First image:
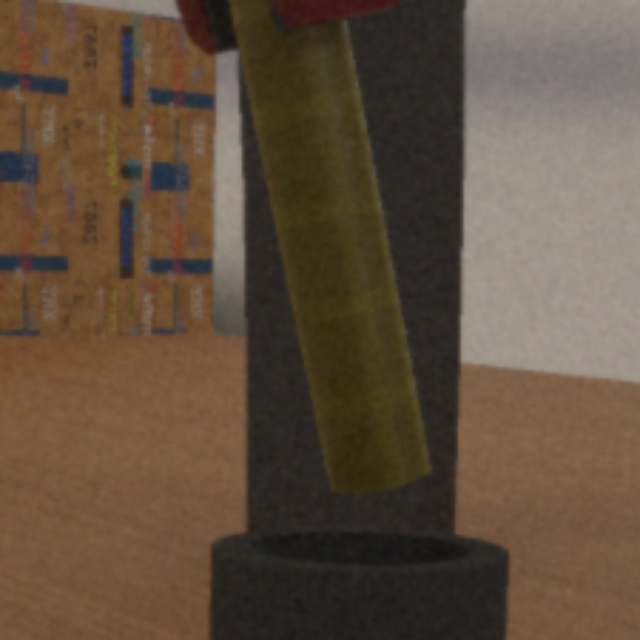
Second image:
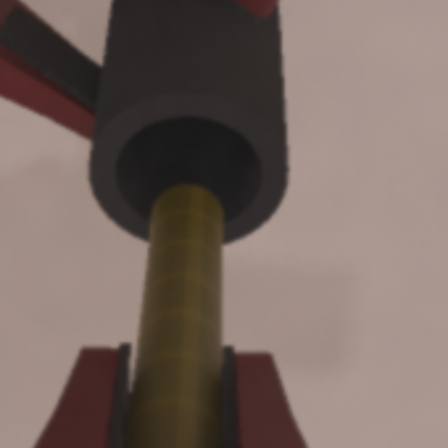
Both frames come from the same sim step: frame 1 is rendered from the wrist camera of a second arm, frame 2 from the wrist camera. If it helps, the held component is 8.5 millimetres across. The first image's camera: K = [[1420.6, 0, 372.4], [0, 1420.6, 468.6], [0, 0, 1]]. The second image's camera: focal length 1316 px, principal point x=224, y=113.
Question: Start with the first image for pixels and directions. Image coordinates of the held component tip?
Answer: x=380, y=477
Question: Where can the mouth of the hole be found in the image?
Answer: x=360, y=547
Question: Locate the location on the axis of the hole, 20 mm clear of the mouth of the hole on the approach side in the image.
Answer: x=367, y=303
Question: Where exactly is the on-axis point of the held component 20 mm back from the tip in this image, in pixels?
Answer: x=332, y=238
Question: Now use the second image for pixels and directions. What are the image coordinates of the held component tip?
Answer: x=187, y=217
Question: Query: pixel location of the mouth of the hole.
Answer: x=188, y=175
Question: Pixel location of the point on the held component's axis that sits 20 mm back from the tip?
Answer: x=182, y=299
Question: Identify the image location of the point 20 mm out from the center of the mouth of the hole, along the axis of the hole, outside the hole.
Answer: x=183, y=289
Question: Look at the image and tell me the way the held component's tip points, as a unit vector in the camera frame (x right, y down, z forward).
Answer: [0.00, -0.36, 0.93]
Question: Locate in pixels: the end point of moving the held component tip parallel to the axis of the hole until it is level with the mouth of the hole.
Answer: x=188, y=186
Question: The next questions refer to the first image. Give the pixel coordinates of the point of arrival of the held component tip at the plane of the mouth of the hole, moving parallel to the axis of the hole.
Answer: x=378, y=546
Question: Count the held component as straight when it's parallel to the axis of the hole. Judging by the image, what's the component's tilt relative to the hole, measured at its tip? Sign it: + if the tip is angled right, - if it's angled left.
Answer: 12.5°
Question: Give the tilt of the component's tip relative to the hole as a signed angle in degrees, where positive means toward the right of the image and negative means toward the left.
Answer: +12.5°
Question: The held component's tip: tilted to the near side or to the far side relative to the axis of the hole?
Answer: Far side
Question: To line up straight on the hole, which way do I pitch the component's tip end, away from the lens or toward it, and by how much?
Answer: Toward the lens, 9.1°
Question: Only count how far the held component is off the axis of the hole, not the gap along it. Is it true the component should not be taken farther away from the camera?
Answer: Yes
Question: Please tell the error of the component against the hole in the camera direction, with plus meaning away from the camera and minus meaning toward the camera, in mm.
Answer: +1.1 mm
